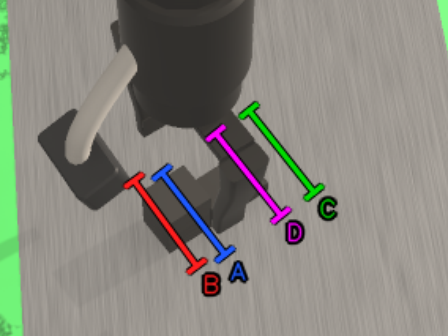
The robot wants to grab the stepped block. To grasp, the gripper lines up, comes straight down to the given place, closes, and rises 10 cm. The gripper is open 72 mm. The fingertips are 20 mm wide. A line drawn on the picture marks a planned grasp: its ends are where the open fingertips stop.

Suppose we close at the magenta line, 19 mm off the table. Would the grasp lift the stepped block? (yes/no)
no
